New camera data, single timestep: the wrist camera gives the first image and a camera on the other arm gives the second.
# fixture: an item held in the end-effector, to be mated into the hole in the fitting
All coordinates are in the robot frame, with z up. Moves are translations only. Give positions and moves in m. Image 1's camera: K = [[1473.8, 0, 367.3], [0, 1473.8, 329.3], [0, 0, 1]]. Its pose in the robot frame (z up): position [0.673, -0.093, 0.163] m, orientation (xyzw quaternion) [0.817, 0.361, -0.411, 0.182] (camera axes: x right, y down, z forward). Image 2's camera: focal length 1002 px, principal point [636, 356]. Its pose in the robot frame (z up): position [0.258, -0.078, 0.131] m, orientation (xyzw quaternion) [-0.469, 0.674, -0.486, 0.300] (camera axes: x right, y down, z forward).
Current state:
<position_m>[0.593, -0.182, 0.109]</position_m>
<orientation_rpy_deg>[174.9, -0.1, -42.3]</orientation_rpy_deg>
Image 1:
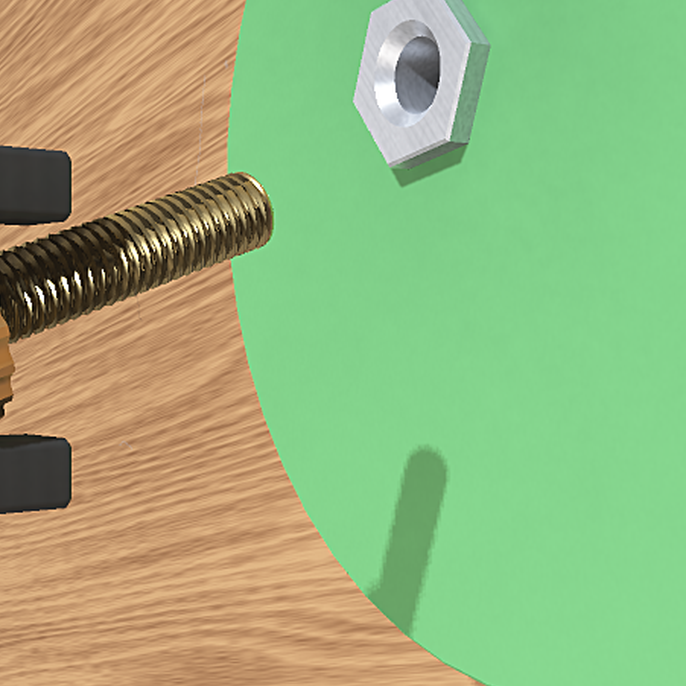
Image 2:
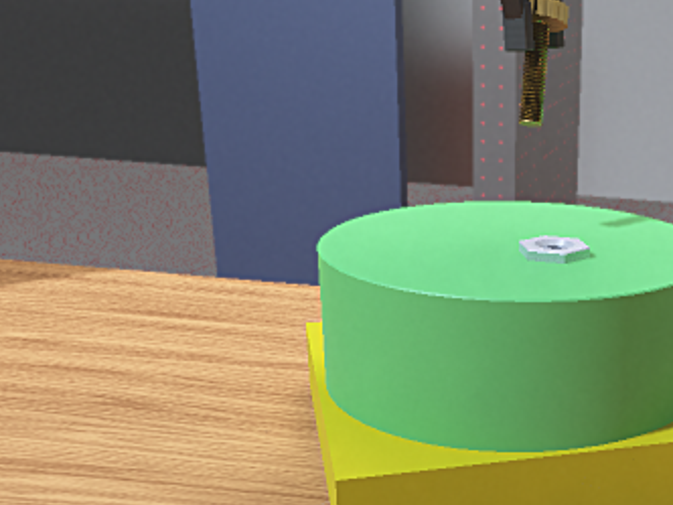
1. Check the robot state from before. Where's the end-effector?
[0.593, -0.182, 0.109]
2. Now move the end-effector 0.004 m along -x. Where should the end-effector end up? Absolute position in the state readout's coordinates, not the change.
[0.589, -0.182, 0.109]
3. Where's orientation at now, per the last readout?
[174.9, -0.1, -42.3]
